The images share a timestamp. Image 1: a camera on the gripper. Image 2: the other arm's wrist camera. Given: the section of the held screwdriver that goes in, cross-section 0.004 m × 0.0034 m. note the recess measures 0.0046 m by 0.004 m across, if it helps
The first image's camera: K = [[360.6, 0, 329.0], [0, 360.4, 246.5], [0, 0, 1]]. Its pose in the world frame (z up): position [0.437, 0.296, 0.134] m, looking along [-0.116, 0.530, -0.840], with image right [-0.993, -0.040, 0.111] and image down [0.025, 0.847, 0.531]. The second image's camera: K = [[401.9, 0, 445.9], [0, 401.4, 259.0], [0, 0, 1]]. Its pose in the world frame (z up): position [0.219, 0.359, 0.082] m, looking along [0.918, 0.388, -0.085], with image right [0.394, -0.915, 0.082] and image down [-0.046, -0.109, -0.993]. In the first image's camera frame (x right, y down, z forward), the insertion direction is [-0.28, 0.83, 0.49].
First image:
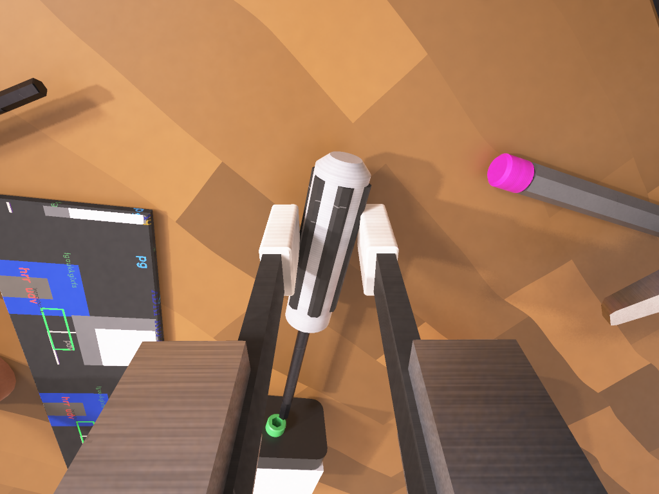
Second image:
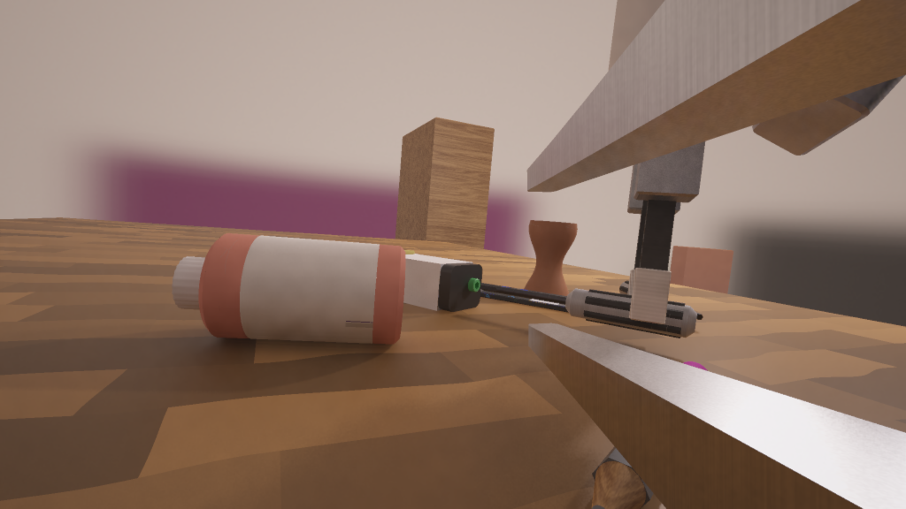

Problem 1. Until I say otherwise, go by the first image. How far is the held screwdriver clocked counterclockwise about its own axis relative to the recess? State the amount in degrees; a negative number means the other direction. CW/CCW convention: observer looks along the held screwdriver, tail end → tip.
-6
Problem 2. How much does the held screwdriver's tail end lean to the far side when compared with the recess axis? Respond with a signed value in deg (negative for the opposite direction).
-1
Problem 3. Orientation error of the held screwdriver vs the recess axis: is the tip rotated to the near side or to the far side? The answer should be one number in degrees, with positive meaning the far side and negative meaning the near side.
1
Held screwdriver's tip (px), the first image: (283, 415)
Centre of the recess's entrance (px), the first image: (277, 422)
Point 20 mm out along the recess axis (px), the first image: (288, 390)
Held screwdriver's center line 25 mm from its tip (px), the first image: (293, 373)
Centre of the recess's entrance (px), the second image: (477, 285)
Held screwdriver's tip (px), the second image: (482, 286)
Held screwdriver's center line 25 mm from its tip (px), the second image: (522, 293)
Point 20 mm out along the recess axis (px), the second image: (507, 291)
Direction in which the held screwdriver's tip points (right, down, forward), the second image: [-0.83, -0.11, 0.54]
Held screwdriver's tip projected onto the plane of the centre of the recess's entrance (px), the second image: (475, 285)
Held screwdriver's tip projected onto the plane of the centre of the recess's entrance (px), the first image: (281, 422)
